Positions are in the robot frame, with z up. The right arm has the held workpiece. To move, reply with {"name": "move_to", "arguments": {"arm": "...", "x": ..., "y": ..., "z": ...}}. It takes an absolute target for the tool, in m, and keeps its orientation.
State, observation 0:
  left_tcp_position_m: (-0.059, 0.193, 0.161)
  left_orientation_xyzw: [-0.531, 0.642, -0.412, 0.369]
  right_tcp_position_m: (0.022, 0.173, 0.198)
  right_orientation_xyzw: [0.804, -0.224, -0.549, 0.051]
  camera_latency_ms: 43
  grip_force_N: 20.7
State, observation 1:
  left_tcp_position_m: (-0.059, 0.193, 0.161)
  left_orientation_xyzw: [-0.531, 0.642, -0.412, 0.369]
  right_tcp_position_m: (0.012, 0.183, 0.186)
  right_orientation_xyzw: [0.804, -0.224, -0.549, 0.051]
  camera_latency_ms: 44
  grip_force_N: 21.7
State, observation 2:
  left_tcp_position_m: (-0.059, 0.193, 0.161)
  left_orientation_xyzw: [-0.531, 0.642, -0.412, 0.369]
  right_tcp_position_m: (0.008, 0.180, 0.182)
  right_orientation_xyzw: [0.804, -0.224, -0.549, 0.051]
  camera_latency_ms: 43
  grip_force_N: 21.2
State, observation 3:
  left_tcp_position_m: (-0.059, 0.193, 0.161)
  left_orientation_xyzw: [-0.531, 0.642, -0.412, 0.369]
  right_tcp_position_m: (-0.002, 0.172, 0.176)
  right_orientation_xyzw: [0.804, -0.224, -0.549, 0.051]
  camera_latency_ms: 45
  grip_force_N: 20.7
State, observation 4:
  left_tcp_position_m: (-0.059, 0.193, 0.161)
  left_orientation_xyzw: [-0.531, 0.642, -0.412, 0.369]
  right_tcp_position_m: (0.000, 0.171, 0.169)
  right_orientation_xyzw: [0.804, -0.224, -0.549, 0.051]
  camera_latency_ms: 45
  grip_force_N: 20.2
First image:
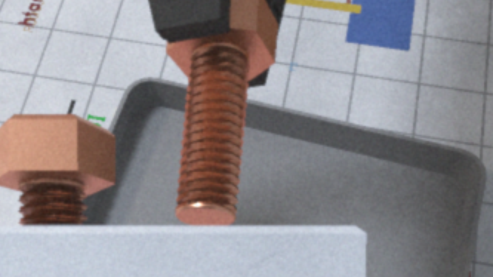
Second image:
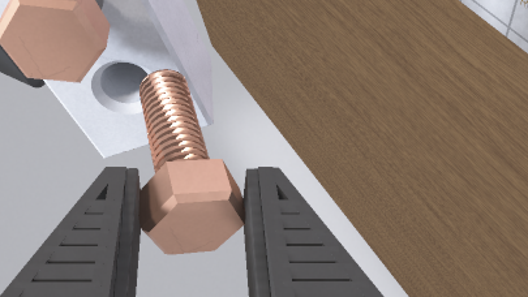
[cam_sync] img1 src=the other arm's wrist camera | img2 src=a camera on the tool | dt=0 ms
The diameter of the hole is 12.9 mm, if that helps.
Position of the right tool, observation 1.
(0.012, 0.183, 0.186)
